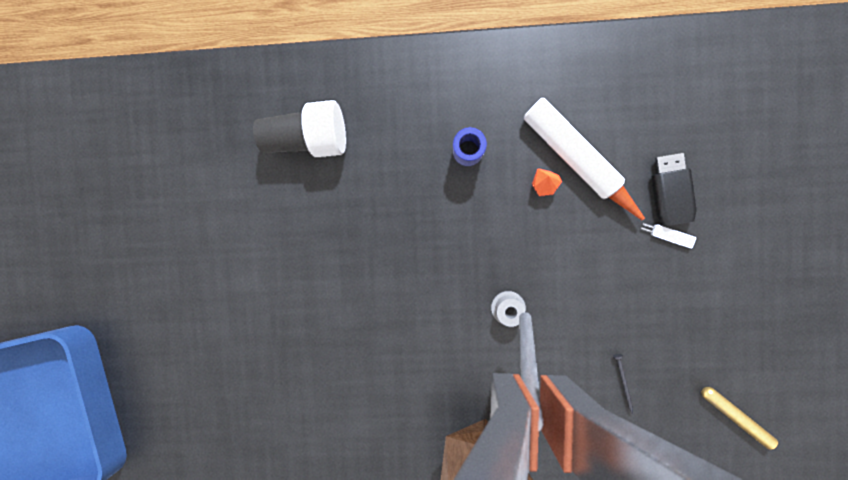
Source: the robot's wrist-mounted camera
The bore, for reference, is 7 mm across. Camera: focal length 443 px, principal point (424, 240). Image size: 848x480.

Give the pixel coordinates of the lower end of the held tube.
(525, 318)
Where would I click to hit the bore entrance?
(511, 312)
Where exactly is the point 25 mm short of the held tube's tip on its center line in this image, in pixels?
(526, 339)
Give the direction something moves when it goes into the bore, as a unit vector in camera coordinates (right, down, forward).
[0.06, -0.06, 1.00]
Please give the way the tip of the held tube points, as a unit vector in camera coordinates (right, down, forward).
[0.19, -0.21, 0.96]
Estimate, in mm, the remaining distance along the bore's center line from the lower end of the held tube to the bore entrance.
Can't tell exactly when looking along the axis: roughly 19 to 46 mm. A side view would help.
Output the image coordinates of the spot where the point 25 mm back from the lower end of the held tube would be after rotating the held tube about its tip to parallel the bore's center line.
(534, 331)
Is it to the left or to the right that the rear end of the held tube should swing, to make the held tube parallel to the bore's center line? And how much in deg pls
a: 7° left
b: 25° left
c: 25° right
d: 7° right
d
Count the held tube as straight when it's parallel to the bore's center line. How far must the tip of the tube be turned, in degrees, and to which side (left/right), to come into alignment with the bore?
7 degrees, left
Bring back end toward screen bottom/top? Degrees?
Toward screen top, 9°
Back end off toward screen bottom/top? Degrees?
Toward screen bottom, 9°
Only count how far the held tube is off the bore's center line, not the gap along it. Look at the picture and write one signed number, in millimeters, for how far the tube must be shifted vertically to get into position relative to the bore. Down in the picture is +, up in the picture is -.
+3.0 mm
